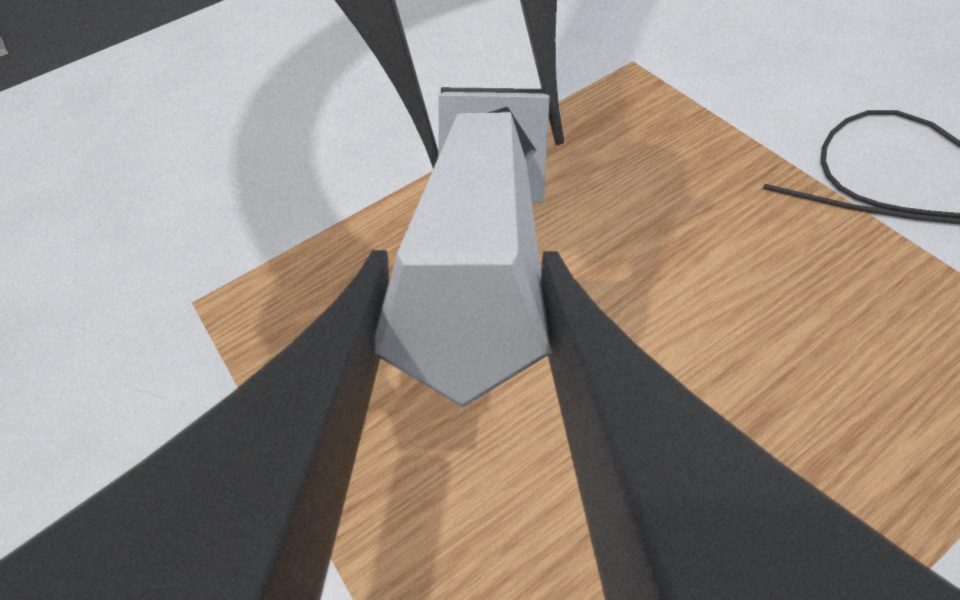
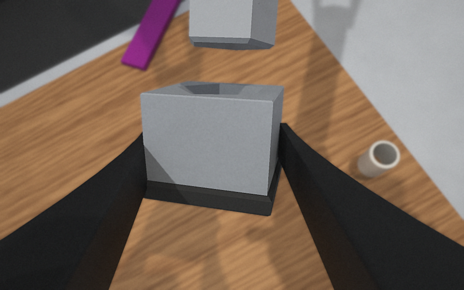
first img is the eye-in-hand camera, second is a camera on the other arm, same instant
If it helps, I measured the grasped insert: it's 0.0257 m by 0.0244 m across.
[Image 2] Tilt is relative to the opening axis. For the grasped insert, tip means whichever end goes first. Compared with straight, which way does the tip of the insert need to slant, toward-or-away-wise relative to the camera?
Away from the camera
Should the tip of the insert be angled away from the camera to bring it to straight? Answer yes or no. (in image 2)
yes
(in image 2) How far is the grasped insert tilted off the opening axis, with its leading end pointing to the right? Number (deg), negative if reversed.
-2
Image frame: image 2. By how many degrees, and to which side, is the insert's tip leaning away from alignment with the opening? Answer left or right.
2 degrees, left
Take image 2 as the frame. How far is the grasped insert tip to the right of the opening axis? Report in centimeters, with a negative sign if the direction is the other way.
+0.2
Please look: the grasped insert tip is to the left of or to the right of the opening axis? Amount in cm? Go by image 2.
Right, 0.2 cm
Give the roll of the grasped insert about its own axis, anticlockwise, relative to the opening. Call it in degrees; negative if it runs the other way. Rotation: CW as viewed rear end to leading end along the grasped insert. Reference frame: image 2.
-16
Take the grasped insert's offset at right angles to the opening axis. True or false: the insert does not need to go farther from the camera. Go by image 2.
False
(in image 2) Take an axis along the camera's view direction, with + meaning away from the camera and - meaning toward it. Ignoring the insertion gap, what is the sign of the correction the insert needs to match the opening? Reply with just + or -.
+
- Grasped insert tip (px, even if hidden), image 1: (484, 148)
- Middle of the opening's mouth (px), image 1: (492, 150)
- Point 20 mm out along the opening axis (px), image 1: (492, 157)
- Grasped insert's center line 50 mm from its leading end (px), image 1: (478, 192)
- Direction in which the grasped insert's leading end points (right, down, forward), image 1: [0.04, -0.43, 0.90]
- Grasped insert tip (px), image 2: (228, 46)
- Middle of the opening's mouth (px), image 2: (221, 88)
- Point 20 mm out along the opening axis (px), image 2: (222, 18)
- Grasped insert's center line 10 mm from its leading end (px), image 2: (229, 9)
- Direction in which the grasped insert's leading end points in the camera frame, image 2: [-0.05, 0.97, 0.23]
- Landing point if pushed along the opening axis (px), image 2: (227, 89)
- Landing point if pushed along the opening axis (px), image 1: (485, 144)
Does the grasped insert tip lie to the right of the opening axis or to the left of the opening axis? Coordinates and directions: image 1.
Left
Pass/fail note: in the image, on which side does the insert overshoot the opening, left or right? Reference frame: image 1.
Left
